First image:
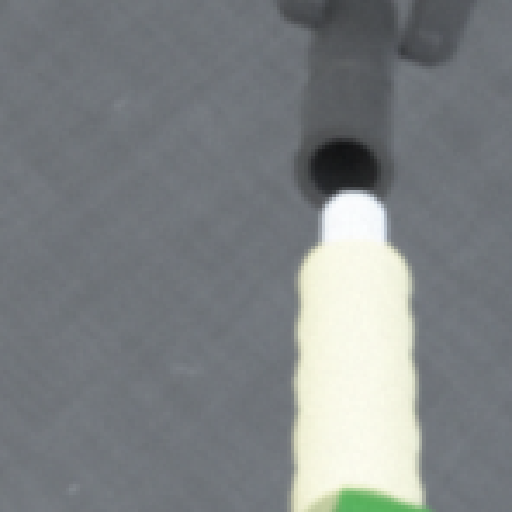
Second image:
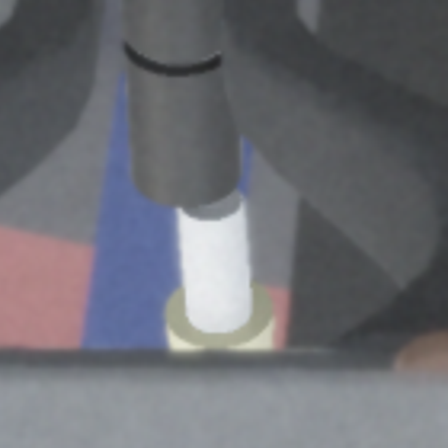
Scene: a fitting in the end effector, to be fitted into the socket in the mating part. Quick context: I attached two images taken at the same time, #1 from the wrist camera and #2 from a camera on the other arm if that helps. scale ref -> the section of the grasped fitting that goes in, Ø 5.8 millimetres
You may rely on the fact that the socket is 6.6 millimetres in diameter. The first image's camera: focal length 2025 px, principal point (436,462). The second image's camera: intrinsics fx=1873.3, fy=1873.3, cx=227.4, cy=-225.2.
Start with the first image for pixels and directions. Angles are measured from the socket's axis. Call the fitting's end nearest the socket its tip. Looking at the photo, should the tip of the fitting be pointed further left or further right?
It should be pointed further right.
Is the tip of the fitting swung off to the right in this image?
No.
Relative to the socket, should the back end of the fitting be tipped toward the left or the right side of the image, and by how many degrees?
Toward the left side, 2 degrees
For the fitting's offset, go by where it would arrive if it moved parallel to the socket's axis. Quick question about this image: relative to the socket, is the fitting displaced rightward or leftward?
It's displaced rightward.
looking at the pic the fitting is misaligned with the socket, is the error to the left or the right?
to the right
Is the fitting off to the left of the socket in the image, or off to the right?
It's off to the right.
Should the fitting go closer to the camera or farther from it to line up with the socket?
Closer
